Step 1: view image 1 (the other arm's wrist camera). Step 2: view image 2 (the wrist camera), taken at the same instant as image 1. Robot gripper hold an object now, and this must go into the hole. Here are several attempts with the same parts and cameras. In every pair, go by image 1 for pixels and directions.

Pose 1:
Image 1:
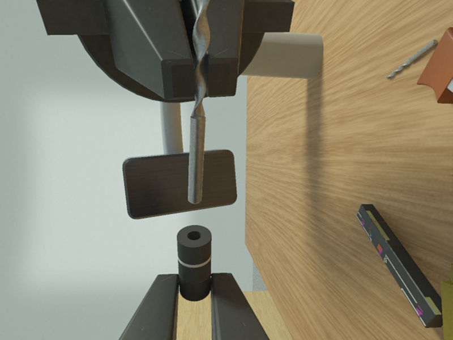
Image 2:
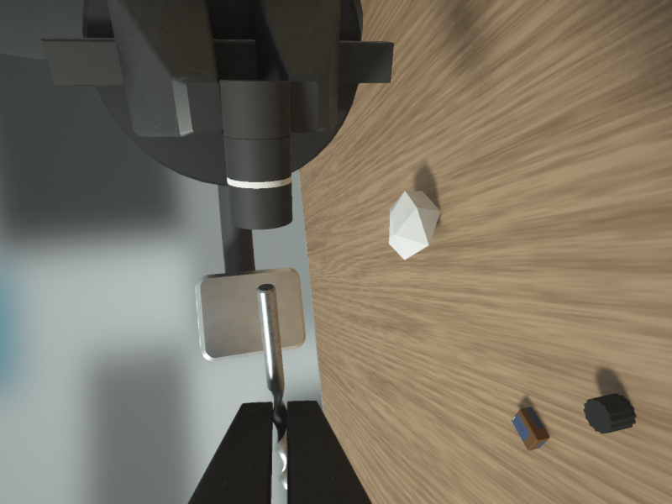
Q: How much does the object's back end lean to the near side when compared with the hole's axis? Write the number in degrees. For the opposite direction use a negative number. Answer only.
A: 1
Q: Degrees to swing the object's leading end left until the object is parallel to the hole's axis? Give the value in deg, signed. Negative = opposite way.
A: -3
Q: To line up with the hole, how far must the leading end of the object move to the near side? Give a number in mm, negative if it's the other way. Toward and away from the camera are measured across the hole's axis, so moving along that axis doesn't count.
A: -3

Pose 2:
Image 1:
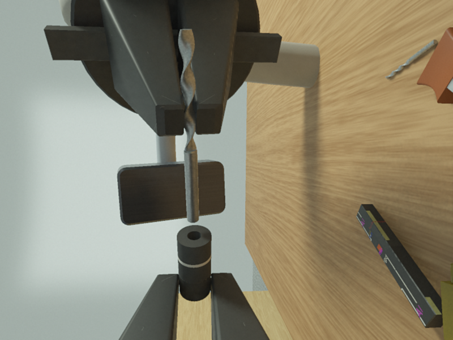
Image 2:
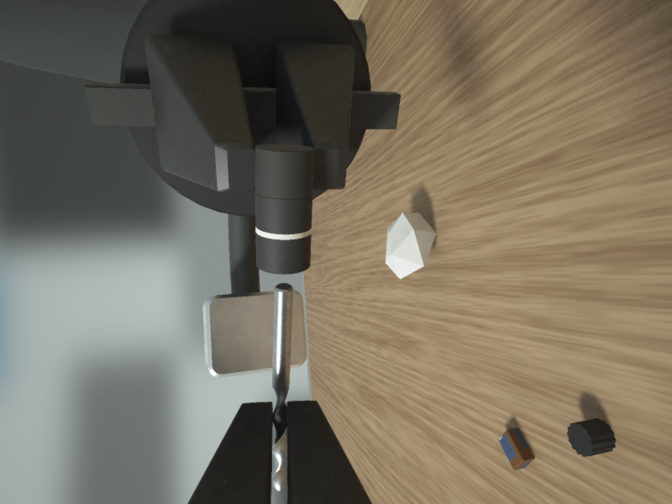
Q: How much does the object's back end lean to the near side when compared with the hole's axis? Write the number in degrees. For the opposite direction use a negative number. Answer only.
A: 2
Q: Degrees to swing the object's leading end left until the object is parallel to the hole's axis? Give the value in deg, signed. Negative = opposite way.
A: 1
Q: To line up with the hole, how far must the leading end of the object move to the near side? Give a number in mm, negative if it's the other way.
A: 3

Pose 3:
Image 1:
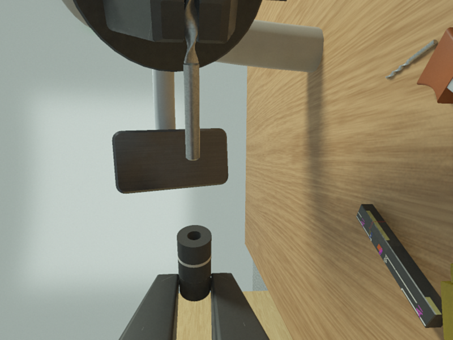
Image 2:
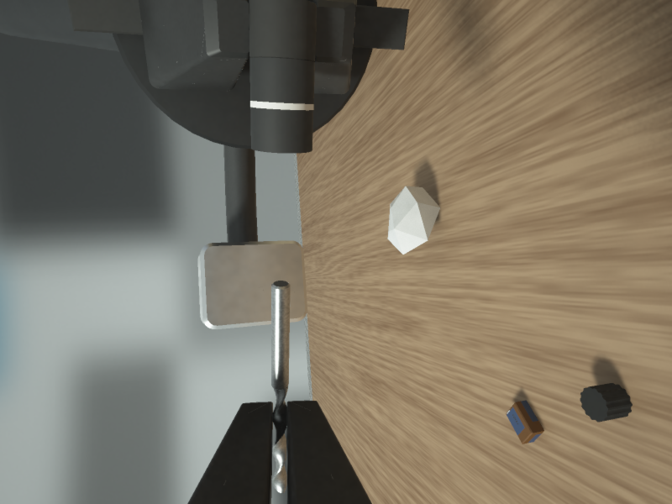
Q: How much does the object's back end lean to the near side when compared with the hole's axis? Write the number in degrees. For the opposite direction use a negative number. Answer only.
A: 0
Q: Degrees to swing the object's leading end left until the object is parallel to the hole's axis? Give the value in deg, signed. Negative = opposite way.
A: 0
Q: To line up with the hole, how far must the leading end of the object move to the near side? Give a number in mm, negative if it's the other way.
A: 0

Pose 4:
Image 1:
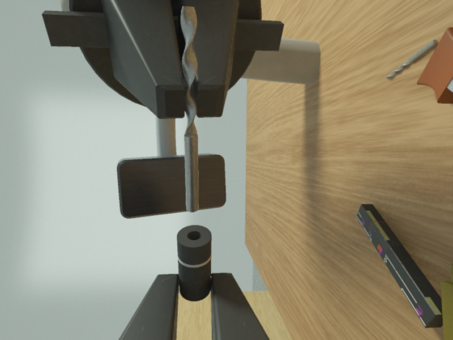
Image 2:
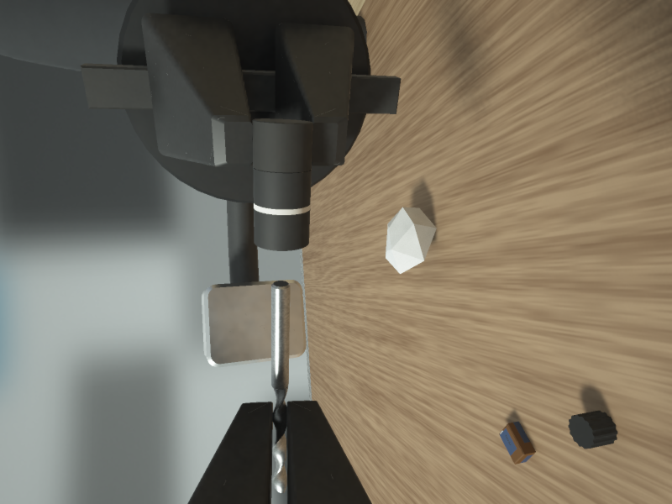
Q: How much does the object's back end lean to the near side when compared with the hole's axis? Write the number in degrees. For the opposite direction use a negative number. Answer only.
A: 0
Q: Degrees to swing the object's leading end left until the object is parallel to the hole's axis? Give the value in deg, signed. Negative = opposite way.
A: 0
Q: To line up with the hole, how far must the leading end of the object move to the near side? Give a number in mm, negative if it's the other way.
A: 2
